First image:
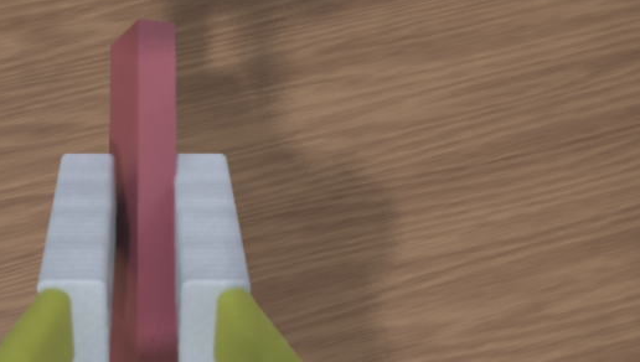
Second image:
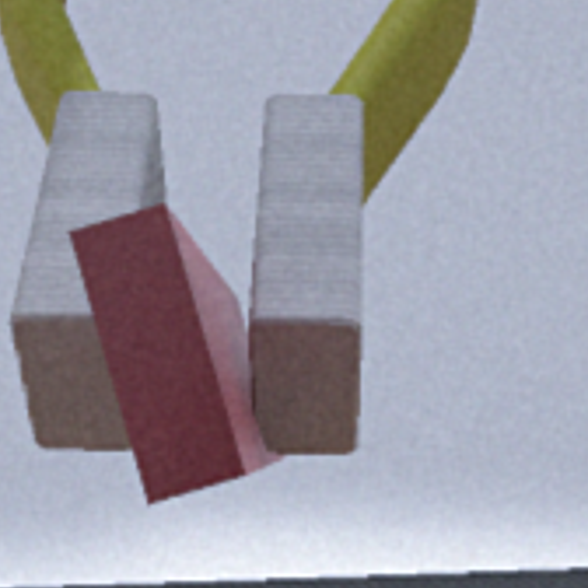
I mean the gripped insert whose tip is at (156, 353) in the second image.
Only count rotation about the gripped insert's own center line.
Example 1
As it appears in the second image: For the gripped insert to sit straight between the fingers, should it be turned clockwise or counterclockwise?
clockwise
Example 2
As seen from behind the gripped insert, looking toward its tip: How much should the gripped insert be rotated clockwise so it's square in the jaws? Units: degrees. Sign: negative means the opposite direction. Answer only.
-18
